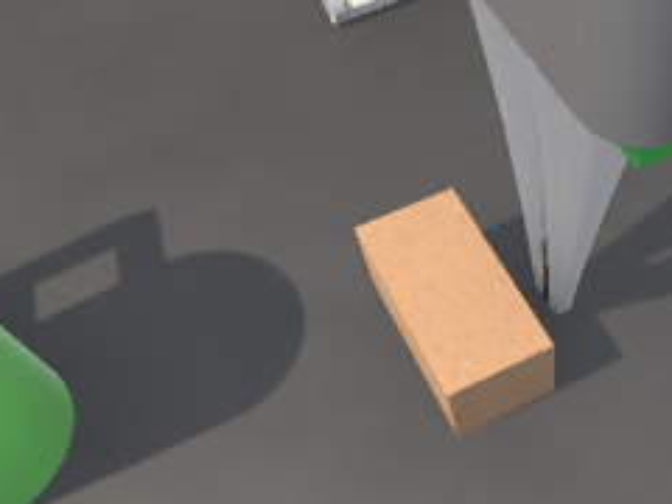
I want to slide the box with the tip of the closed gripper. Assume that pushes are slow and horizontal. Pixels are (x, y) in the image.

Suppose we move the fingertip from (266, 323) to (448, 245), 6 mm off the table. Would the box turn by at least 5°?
Yes
